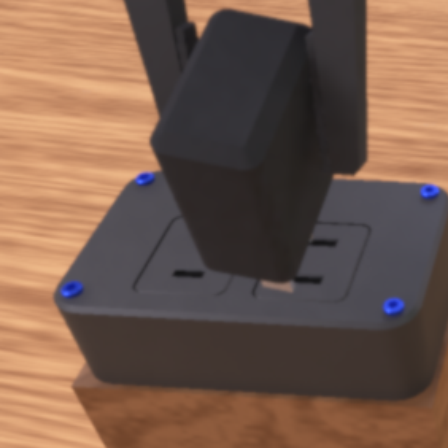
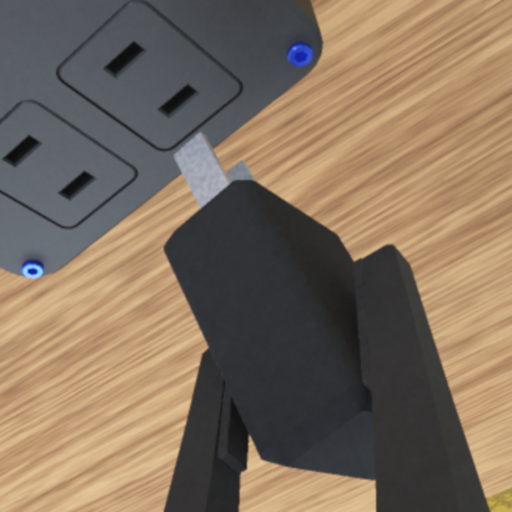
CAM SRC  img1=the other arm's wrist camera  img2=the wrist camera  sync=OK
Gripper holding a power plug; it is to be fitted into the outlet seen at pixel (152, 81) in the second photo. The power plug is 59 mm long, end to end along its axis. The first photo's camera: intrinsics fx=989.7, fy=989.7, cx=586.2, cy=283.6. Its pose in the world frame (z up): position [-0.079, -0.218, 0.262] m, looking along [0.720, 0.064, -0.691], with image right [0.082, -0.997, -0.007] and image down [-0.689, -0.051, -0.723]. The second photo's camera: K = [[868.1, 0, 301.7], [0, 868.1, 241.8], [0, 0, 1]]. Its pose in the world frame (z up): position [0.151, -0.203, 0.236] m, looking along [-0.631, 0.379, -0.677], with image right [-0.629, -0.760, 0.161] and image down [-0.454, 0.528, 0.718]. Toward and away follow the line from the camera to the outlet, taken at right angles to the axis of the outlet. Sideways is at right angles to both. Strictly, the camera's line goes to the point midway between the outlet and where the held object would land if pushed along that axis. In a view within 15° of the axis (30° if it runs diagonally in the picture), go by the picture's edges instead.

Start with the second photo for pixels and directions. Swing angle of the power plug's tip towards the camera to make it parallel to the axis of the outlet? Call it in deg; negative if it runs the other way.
-7
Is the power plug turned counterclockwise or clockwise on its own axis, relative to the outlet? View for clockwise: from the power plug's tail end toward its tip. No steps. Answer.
clockwise
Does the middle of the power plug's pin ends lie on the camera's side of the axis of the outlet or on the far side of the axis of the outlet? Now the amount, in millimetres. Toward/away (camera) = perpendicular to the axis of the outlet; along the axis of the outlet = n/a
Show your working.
The second photo: tip at (210, 157), outlet at (152, 81)
The first photo: tip at (289, 261), outlet at (313, 260)
Let g be the gap along the axis, d the offset away from the second photo's camera, and s the offset to the right in the second photo
s ≈ 8.6 mm
In the second photo it looks 13.6 mm out along the axis: 0.58 g + 0.81 d - 0.04 s = 13.6
In the first photo it looks 0.8 mm out along the axis: 0.76 g - 0.26 d - 0.59 s = 0.8
Solving: g = 10.9 mm, d = 9.4 mm
Final answer: far side, 9.4 mm
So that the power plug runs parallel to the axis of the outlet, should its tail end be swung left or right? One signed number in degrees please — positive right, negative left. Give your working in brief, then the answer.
Tip at (210, 157)
50 mm back along its center line: (338, 393)
If it were straight, that would be at (242, 396)
The difference has a component of 99.7 px right
At about 7.06 px/mm, that's 99.7 / 7.06 = 14.1 mm
Its tail end leans asin(14.1 / 50) = 16° that way, so its tip points left
Final answer: -16
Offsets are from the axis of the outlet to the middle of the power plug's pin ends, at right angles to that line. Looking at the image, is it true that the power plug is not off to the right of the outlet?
No
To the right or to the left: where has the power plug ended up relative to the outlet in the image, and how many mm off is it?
To the right, 8.6 mm
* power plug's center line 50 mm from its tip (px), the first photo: (243, 112)
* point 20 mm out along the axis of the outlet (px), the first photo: (295, 191)
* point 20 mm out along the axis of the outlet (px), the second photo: (157, 155)
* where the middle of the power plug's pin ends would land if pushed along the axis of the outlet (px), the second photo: (204, 118)
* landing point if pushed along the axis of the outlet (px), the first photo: (299, 298)
